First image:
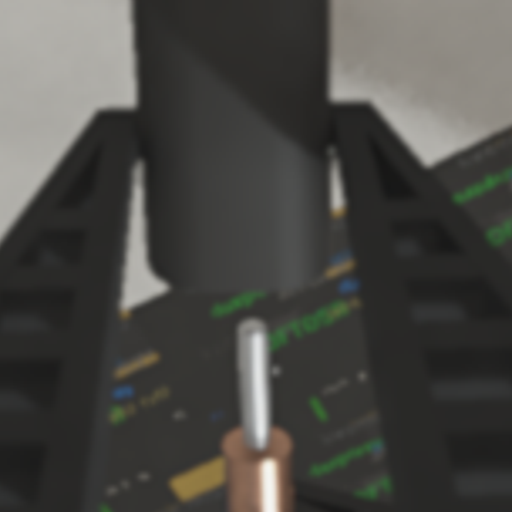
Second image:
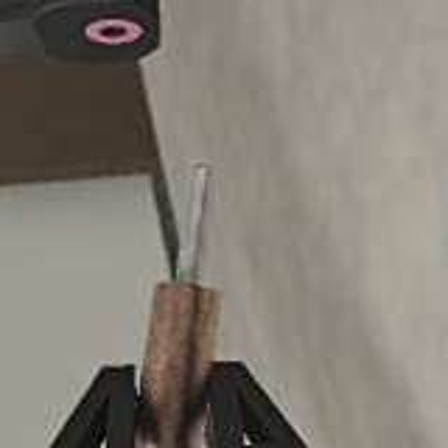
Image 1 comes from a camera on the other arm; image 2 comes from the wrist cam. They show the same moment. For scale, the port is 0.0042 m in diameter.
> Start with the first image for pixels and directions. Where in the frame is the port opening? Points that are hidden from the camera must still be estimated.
(248, 238)

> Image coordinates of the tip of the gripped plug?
(252, 325)

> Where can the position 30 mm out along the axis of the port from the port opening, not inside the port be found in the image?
(254, 436)

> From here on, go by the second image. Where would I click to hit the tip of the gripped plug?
(205, 168)

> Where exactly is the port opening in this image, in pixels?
(113, 31)

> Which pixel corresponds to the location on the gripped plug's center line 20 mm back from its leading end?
(186, 303)

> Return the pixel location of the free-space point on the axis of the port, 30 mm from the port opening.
(118, 225)

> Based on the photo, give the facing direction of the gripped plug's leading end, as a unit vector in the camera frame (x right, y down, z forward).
[0.14, -0.97, 0.22]

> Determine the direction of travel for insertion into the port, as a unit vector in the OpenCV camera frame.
[-0.04, -0.98, 0.21]

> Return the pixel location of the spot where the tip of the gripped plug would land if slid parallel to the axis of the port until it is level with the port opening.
(198, 27)

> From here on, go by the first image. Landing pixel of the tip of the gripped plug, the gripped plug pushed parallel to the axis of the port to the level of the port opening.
(248, 186)

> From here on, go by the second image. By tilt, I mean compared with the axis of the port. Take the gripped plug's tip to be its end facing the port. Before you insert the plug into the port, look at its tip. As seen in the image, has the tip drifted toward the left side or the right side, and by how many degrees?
The right side, 10 degrees

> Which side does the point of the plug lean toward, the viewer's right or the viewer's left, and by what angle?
The viewer's right, 10°

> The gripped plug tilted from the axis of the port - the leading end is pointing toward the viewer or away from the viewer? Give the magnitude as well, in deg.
0°

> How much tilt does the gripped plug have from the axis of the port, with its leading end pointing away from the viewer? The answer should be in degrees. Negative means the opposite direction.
0

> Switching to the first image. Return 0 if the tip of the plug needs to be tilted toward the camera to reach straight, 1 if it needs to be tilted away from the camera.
0
